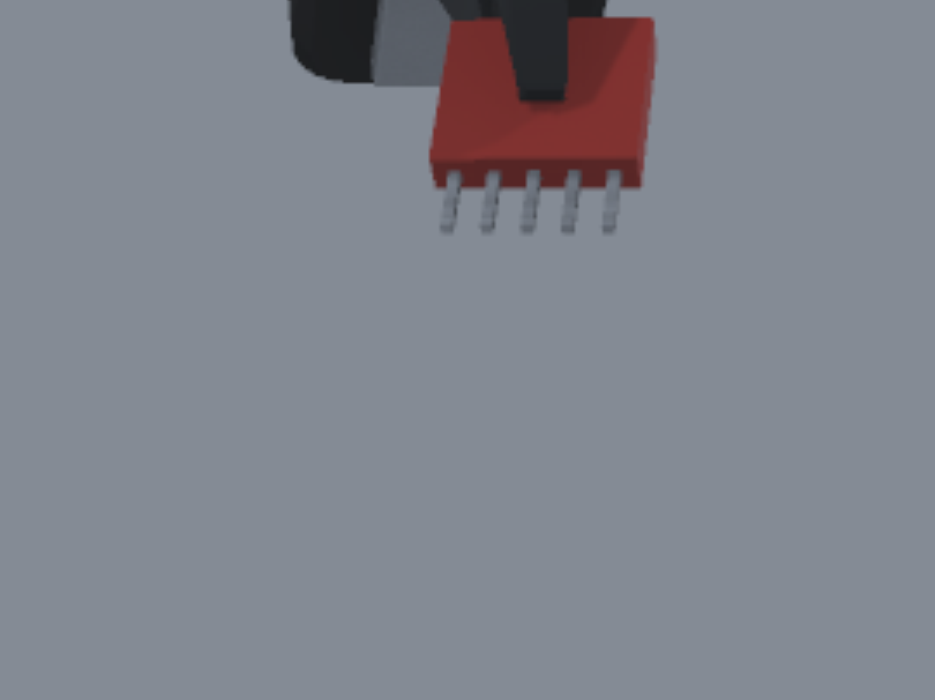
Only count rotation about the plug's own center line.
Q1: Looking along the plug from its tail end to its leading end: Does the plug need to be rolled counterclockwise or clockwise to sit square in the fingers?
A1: Counterclockwise

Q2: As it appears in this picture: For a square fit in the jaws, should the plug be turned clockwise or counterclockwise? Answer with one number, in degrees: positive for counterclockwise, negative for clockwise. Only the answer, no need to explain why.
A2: -14
